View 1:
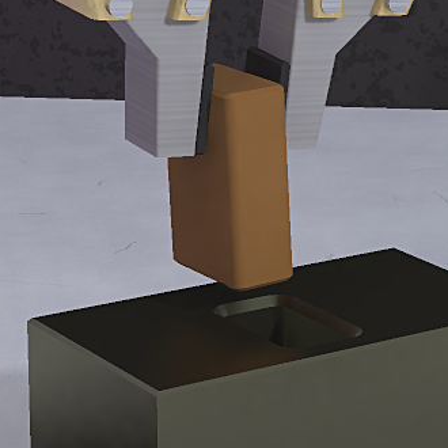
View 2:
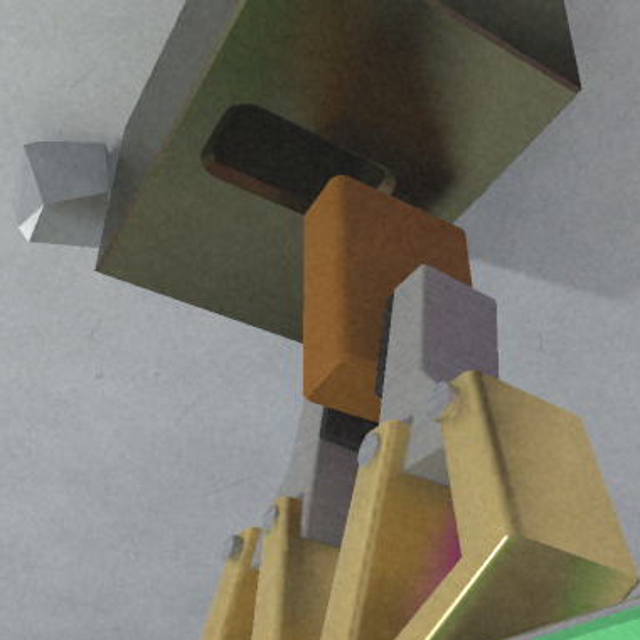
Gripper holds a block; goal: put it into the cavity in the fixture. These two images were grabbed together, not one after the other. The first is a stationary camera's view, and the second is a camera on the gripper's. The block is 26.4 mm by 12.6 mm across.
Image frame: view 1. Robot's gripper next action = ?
Tilt the block's rear end 2.3° to the right, pivoting on its leading end. Shift the block 10.1 mm to the right and 11.7 mm toward the viewer. Then guide it straight in.
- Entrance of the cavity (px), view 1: (287, 320)
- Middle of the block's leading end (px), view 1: (232, 270)
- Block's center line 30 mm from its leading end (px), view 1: (224, 117)
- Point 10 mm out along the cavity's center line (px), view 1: (286, 268)
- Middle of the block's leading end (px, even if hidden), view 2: (386, 223)
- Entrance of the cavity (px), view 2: (300, 172)
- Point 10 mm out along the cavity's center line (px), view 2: (297, 215)
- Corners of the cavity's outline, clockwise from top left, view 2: (240, 107), (391, 179), (350, 227), (206, 164)
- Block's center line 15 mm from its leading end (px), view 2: (390, 289)
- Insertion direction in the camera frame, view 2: [-0.05, -0.84, 0.53]
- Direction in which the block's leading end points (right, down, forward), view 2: [-0.08, -0.83, 0.55]
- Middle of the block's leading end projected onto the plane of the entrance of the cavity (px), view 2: (385, 197)
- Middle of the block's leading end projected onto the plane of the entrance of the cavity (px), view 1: (232, 303)
